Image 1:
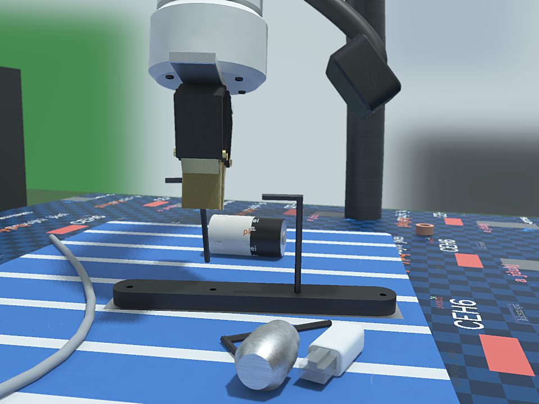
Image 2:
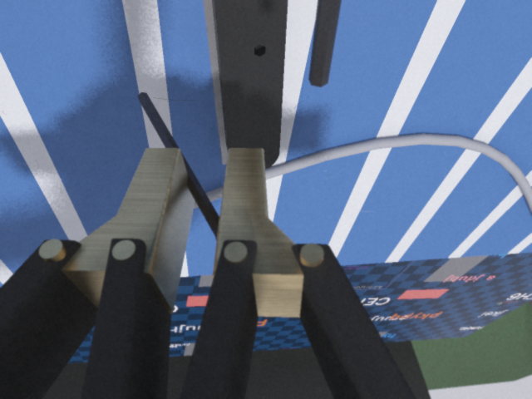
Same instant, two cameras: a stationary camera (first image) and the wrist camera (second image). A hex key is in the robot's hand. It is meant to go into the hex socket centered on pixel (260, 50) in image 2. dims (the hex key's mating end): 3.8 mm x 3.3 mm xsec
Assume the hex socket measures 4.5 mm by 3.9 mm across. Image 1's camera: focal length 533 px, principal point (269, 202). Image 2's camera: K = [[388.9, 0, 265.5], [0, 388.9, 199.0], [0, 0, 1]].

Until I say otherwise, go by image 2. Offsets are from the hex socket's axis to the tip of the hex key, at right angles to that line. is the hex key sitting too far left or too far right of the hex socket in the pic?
too far left

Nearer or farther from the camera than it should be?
farther

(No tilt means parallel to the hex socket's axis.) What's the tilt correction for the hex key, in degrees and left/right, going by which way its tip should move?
18° right
